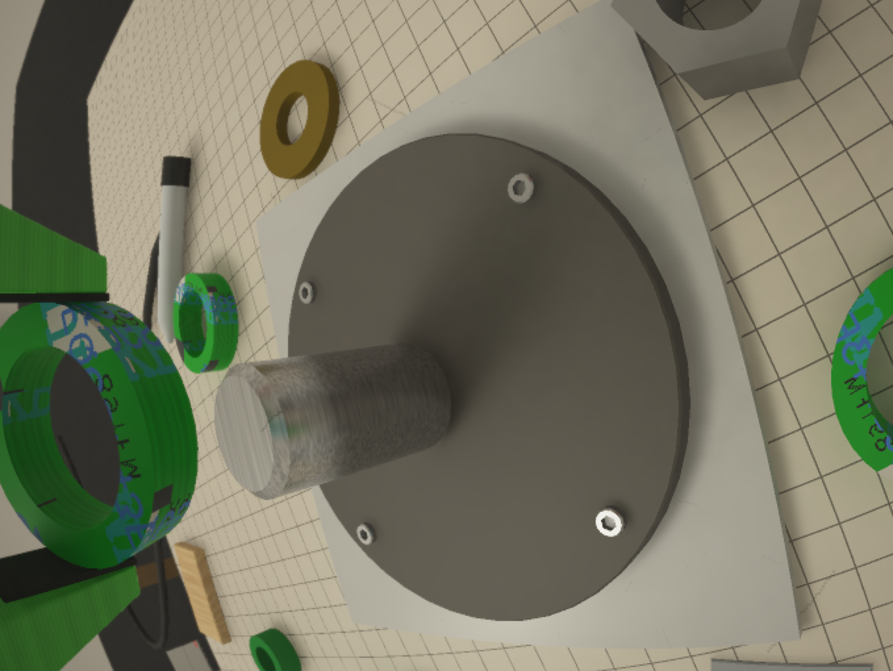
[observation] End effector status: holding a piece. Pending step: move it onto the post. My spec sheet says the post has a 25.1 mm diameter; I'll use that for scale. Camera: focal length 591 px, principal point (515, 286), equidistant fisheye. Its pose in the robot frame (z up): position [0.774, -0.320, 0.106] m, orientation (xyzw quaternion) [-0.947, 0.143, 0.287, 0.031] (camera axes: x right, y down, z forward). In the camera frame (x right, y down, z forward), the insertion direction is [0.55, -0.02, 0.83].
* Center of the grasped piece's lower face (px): (102, 425)
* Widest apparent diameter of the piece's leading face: 249 px
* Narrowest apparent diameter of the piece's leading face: 160 px
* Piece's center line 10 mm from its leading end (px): (56, 439)
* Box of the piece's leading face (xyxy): [28, 301, 199, 543]
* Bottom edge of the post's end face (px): (254, 491)
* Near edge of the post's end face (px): (270, 430)
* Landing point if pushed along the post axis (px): (247, 402)
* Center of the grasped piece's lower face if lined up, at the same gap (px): (102, 461)
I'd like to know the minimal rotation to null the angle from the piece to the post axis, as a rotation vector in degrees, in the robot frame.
[-7, -29, 0]
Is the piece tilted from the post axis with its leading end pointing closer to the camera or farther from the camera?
Farther
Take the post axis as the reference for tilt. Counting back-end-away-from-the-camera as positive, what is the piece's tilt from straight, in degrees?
-29 degrees
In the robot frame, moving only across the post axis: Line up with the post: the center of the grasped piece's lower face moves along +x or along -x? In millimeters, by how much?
5 mm -x
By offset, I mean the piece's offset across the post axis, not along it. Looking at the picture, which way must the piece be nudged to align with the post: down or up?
Down
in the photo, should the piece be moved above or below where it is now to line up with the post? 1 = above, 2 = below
2
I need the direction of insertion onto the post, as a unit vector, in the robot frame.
[0.00, 0.00, -1.00]
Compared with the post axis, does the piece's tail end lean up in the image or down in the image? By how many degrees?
6° down
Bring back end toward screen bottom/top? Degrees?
Toward screen top, 6°
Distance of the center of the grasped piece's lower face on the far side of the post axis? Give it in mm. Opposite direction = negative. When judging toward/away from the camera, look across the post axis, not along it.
-5
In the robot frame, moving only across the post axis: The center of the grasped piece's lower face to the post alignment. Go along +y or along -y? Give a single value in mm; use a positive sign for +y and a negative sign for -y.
-5
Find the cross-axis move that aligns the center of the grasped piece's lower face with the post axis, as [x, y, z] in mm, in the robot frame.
[-4.9, -5.0, 0.0]
